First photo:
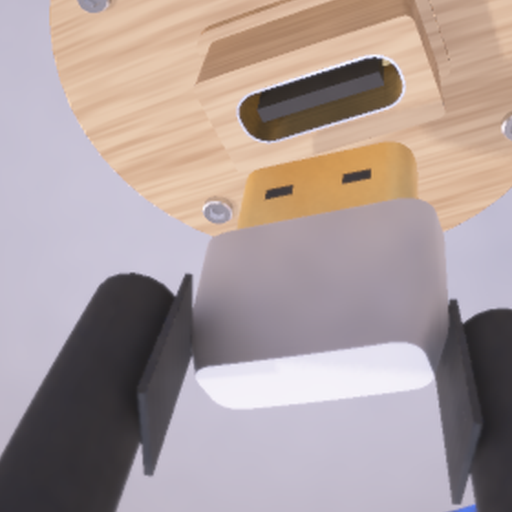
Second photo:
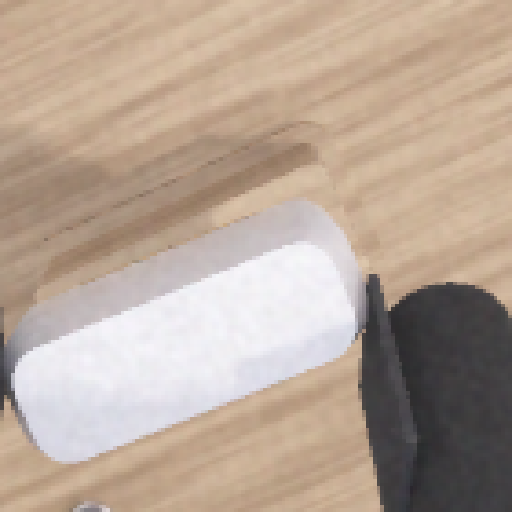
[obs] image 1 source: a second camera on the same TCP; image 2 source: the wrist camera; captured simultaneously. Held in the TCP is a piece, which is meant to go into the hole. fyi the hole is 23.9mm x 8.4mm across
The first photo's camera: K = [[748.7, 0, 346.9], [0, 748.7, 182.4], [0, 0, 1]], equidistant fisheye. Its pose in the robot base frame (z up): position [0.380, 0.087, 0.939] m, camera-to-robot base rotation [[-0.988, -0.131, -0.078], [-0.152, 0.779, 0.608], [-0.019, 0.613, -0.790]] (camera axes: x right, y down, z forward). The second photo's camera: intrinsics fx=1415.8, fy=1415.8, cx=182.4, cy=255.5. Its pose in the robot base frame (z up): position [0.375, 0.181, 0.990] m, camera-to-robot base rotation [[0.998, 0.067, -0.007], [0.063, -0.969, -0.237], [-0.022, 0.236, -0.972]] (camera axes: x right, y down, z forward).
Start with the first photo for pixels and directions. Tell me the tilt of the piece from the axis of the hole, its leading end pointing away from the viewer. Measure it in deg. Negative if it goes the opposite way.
-5
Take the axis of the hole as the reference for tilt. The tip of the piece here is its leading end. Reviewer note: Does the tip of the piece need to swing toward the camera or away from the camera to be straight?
The tip needs to swing 5° away from the camera.
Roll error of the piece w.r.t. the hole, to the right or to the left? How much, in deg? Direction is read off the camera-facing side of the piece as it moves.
3° right
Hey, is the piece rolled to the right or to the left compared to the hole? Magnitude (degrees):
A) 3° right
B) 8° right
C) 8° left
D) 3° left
A
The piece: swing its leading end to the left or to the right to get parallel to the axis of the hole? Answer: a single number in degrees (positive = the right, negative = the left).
-1
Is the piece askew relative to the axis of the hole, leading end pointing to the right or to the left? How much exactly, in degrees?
1° right
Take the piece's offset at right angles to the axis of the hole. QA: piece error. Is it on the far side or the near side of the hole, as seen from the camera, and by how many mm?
Far side, 4.6 mm
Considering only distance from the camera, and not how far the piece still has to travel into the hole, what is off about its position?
It is too far from the camera
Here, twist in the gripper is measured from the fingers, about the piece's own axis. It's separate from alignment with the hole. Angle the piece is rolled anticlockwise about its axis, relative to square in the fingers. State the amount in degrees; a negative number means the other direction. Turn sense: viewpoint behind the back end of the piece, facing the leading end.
+23
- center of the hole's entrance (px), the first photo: [319, 100]
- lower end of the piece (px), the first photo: [330, 175]
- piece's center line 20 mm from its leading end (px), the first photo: [319, 294]
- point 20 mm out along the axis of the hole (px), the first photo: [311, 188]
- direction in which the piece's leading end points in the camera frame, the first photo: [0.05, -0.68, 0.73]
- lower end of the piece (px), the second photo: [185, 283]
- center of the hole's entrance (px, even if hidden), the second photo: [209, 299]
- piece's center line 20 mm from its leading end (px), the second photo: [184, 324]
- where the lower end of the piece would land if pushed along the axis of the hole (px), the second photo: [187, 255]
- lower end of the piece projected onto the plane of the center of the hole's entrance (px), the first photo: [333, 128]
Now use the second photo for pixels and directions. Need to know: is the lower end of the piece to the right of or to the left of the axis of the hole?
left
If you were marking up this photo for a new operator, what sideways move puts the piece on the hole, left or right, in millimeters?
Right, 2.3 mm
